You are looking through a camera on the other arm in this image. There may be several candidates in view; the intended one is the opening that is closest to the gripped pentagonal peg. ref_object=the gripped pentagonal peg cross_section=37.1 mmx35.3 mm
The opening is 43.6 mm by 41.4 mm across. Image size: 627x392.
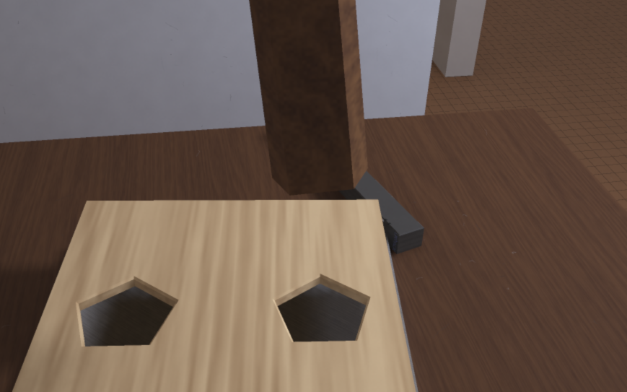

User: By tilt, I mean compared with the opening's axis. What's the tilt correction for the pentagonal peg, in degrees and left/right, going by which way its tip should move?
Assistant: 8° left
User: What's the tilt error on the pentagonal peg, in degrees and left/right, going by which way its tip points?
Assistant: 8° right
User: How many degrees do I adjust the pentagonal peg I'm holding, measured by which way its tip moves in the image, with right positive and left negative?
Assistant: -8°
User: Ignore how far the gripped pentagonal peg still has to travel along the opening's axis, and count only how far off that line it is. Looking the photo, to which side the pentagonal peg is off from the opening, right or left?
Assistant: Left
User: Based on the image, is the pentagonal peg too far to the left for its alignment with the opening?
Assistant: Yes
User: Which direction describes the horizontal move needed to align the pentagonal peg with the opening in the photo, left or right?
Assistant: Right
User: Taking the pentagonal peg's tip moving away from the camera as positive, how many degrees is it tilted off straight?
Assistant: -15°
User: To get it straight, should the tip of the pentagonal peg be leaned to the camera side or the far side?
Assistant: Lean it 15° to the far side.
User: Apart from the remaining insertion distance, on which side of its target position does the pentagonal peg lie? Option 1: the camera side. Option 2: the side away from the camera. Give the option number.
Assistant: 1
